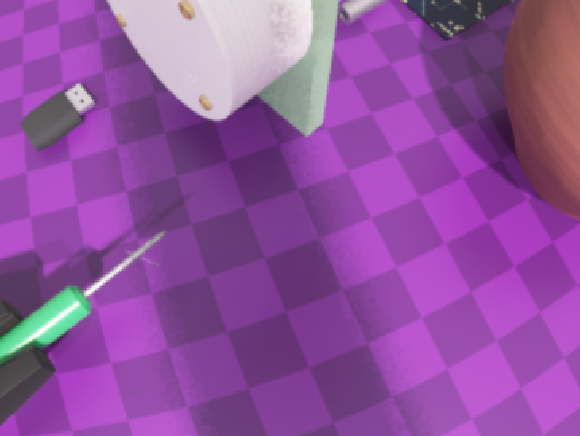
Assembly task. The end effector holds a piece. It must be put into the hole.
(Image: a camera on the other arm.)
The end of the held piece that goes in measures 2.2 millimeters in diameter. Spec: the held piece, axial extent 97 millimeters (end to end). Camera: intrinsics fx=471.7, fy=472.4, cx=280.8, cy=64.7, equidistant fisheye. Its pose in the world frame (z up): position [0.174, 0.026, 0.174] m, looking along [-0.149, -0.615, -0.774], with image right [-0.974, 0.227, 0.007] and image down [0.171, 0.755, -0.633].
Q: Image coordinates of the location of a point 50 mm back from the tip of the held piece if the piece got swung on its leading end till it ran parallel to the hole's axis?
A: (52, 319)
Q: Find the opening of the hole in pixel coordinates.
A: (192, 76)
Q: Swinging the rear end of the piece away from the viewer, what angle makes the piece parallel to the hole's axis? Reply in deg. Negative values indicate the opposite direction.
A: 0.0
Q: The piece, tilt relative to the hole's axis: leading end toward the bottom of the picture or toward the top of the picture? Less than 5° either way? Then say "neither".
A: neither
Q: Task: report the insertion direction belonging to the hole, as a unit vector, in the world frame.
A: [-0.85, -0.52, 0.00]
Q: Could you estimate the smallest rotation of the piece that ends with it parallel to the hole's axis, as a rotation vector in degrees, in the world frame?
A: [0, 0, 0]
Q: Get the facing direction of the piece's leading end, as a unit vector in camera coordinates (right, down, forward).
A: [0.71, -0.54, 0.45]
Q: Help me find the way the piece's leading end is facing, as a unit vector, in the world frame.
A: [-0.85, -0.52, 0.00]
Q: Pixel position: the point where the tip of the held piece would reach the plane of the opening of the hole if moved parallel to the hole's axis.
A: (248, 163)
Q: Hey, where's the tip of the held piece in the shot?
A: (166, 230)
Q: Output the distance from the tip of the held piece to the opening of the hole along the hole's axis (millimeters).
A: 38 mm
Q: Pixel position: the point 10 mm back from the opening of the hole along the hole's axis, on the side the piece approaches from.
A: (168, 92)
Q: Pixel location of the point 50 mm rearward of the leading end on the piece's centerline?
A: (52, 319)
